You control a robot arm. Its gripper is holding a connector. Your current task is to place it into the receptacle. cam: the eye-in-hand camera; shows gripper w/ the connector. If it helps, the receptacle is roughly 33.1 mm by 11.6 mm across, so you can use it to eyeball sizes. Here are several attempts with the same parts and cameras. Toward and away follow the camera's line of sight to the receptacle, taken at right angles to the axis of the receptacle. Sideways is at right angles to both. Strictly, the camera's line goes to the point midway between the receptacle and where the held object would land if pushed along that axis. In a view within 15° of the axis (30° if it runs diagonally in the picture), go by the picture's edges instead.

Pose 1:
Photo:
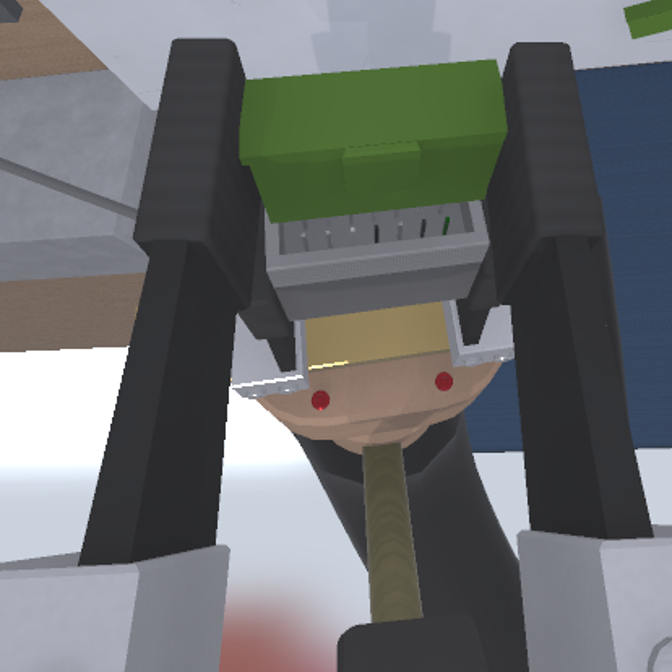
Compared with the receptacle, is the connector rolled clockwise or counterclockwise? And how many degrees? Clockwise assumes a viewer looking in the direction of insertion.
0°
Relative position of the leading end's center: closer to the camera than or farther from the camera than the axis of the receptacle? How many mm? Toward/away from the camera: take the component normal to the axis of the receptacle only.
0 mm
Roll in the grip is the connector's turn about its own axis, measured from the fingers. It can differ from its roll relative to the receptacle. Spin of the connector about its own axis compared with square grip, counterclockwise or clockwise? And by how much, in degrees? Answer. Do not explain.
Counterclockwise, 6°
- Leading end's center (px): [375, 180]
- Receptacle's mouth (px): [375, 212]
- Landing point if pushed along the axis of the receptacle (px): [375, 213]

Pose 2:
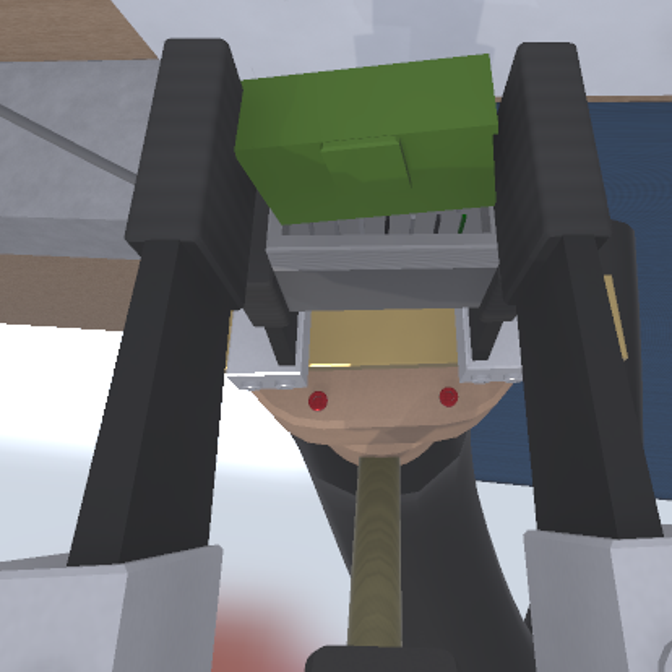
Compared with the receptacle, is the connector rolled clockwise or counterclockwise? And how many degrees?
0°
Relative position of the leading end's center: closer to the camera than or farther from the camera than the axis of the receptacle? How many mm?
0 mm
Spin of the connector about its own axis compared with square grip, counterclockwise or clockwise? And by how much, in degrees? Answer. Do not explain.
0°
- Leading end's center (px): [387, 185]
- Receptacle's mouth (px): [387, 201]
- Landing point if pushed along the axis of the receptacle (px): [387, 202]

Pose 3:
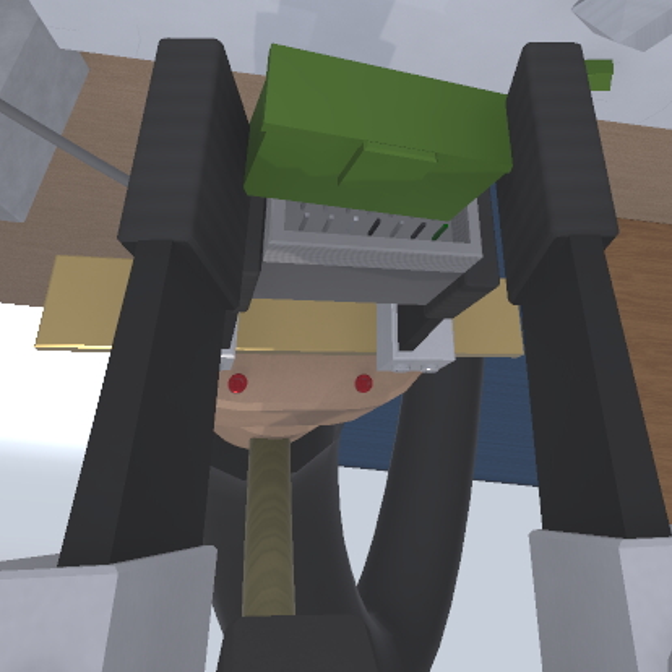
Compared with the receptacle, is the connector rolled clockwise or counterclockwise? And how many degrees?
Clockwise, 1°
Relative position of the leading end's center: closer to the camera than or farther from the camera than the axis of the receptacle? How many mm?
Closer, 5 mm
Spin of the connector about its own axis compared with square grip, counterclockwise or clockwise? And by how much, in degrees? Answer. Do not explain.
0°
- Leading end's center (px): [350, 176]
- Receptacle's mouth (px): [381, 206]
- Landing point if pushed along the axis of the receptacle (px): [334, 209]

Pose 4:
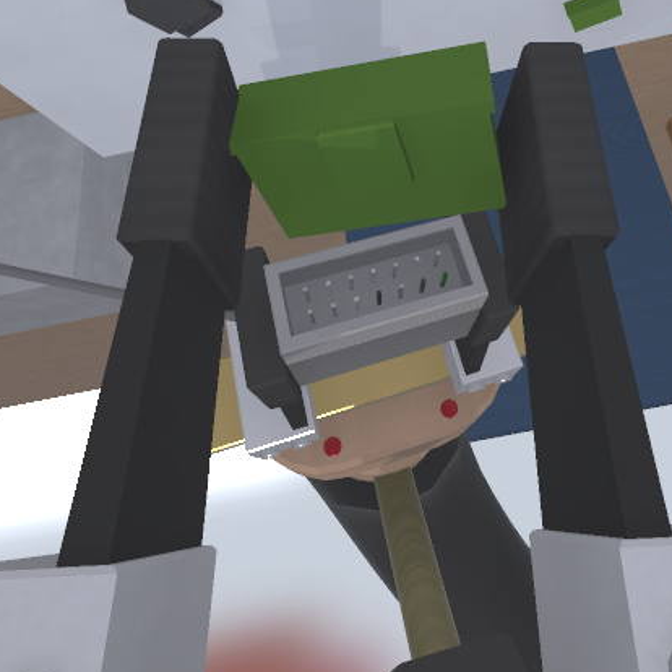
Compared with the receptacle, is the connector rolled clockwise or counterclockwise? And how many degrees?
Clockwise, 15°
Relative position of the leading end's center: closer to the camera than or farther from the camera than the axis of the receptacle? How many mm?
Farther, 5 mm
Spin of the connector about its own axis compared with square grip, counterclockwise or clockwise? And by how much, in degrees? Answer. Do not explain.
Clockwise, 2°
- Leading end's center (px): [396, 195]
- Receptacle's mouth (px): [376, 278]
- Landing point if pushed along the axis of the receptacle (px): [392, 252]

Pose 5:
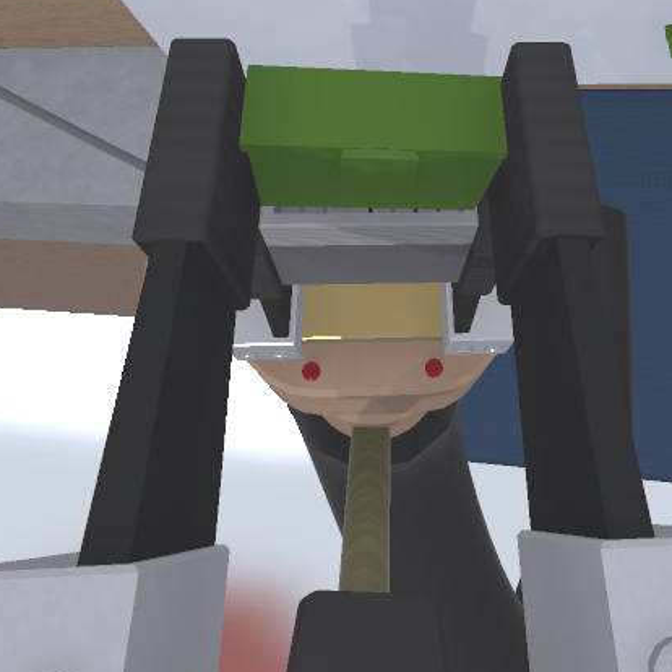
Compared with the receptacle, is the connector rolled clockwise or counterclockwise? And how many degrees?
0°
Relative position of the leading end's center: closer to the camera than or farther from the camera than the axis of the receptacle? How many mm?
Closer, 5 mm
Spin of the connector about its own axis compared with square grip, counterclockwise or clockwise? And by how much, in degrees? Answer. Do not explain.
0°
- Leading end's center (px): [370, 176]
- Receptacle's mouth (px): [370, 182]
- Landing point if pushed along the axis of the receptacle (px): [370, 209]

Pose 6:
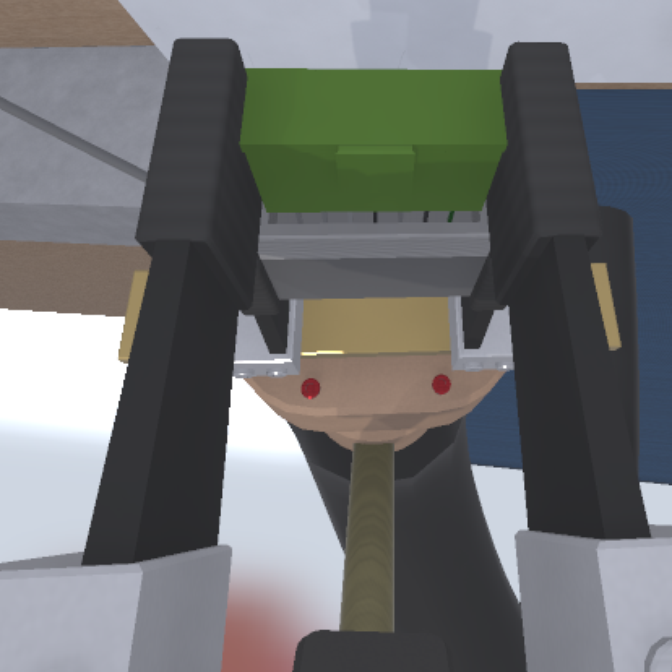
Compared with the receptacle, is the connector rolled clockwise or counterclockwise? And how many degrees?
0°
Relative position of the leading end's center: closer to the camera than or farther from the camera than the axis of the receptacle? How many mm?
0 mm
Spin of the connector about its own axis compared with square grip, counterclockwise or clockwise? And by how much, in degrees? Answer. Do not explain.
0°
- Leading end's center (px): [375, 180]
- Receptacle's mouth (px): [375, 189]
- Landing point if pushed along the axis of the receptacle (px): [375, 189]

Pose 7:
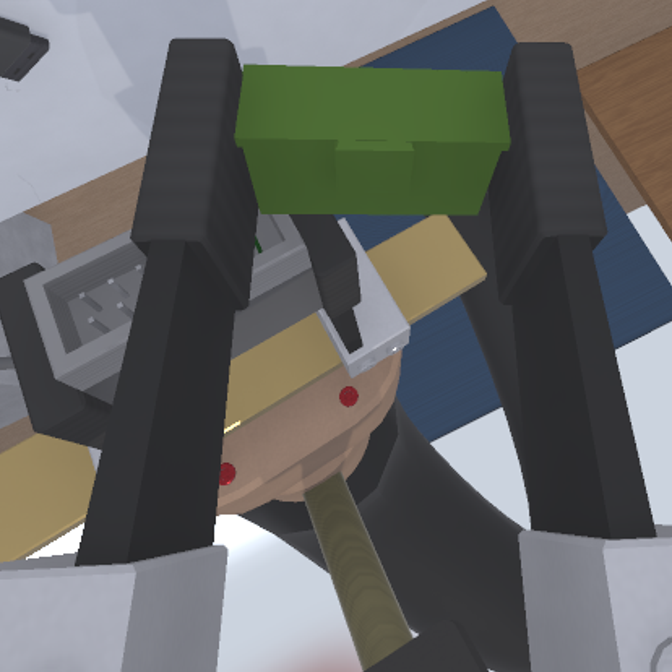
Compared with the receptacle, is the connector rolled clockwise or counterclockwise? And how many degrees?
Clockwise, 30°
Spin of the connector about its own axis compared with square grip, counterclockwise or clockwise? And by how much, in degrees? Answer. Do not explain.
0°
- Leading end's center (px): [371, 183]
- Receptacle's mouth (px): [167, 261]
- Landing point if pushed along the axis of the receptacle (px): [371, 197]

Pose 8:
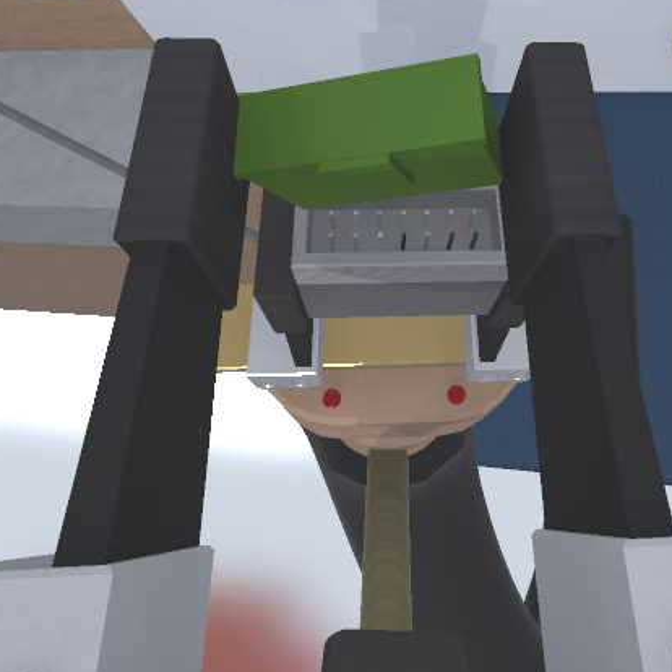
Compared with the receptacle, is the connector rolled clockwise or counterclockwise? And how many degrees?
0°
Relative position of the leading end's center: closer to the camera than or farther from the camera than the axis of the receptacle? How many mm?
Farther, 4 mm
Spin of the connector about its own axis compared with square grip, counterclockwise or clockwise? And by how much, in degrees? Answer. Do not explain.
Counterclockwise, 2°
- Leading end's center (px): [400, 164]
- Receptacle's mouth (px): [404, 219]
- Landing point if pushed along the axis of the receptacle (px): [397, 199]
